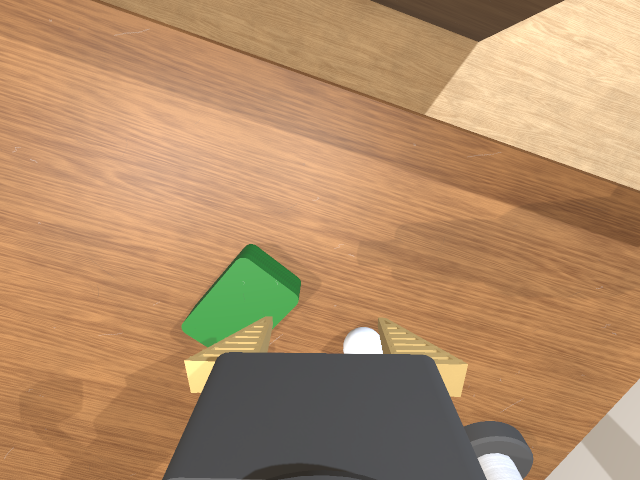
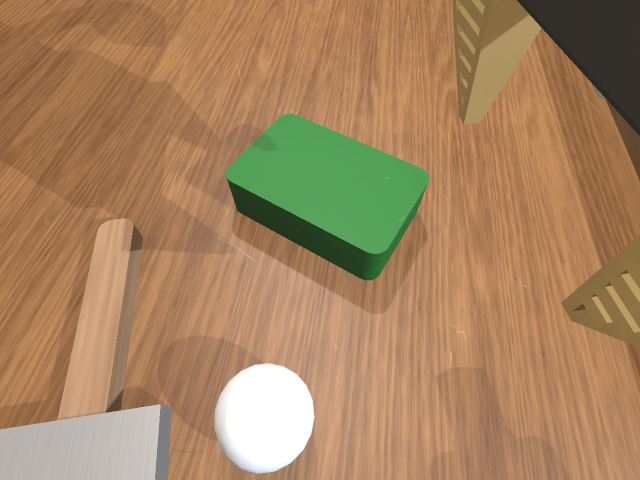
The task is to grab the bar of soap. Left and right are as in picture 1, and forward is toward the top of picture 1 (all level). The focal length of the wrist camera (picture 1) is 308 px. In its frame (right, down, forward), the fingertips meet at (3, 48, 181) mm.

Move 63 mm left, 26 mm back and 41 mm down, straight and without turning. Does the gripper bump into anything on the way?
No
